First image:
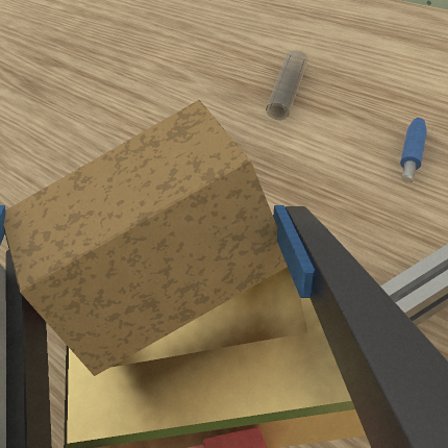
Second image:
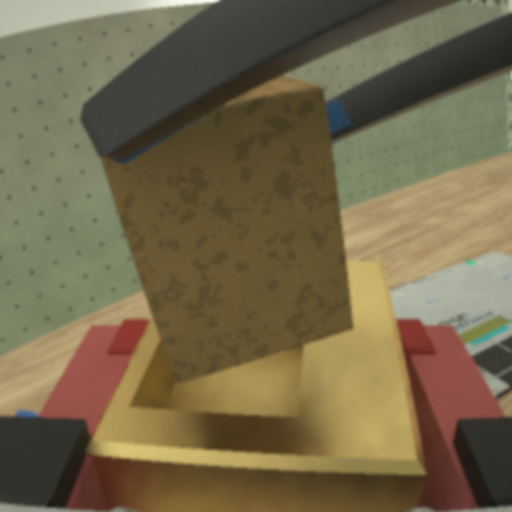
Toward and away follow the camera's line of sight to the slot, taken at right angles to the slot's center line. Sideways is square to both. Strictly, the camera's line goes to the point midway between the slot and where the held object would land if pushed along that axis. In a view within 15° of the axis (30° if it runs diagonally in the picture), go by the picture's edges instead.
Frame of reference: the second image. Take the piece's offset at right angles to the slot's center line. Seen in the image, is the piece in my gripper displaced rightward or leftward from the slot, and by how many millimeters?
Leftward, 1 mm

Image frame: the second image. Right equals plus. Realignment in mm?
1 mm

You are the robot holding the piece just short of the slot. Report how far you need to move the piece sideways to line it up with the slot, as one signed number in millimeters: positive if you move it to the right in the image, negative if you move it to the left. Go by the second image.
+1 mm

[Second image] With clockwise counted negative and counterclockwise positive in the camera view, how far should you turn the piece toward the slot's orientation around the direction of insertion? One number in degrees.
-20°

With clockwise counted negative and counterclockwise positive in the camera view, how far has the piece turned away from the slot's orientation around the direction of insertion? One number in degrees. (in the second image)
+20°

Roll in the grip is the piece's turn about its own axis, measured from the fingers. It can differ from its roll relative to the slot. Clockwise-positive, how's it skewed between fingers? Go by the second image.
-20°

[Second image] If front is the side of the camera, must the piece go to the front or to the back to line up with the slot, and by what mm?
To the back, 2 mm.

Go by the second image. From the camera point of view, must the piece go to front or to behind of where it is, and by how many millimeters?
To behind, 2 mm

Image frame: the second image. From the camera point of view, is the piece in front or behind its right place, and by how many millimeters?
In front, 2 mm

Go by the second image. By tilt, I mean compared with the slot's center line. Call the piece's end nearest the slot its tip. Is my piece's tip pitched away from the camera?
Yes.

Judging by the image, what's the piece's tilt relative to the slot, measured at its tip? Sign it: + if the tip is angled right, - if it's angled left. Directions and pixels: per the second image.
10°

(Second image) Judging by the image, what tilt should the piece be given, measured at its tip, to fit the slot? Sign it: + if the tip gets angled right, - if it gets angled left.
-10°
